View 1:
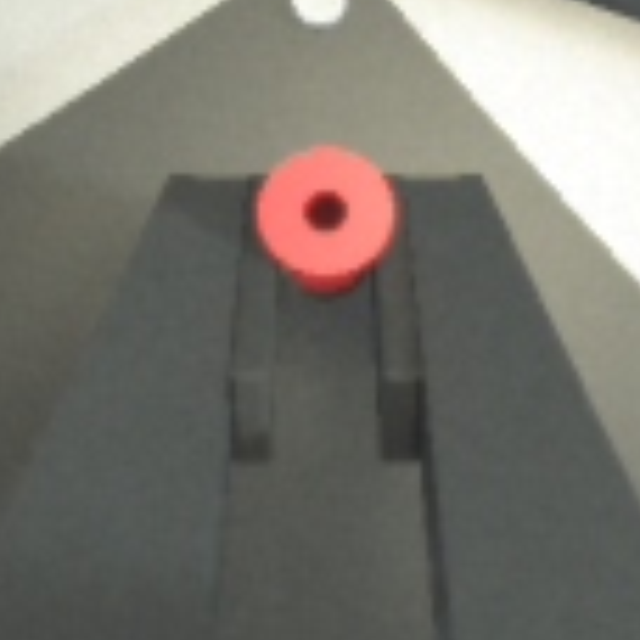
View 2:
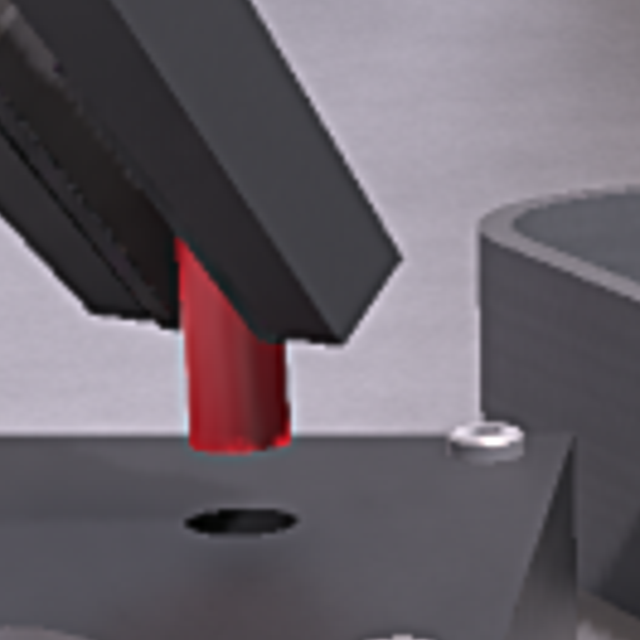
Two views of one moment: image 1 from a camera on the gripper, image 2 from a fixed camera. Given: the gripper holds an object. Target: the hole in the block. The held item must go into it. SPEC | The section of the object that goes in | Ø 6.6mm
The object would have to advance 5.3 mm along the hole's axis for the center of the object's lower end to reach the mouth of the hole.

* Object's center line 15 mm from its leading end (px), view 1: (325, 226)
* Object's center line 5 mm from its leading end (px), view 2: (236, 366)
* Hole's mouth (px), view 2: (241, 522)
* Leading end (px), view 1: (325, 250)
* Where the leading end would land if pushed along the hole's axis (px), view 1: (322, 258)
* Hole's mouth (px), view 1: (323, 260)

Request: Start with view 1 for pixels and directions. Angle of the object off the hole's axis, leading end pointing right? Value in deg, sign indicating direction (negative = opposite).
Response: 2

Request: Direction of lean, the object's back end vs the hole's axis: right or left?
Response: Left
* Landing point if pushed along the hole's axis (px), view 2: (243, 521)
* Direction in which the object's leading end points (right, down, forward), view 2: [0.06, 0.99, 0.16]
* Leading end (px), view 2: (241, 442)

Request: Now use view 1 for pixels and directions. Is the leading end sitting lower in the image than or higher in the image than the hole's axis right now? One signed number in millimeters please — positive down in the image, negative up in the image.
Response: -0.2
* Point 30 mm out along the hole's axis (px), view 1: (342, 209)

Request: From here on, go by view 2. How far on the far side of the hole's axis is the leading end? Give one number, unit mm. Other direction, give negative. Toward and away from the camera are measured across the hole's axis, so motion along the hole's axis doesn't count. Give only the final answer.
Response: 0.2

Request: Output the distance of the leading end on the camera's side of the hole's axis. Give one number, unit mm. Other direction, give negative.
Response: -0.2

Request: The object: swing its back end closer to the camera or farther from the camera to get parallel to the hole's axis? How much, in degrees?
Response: 2 degrees closer
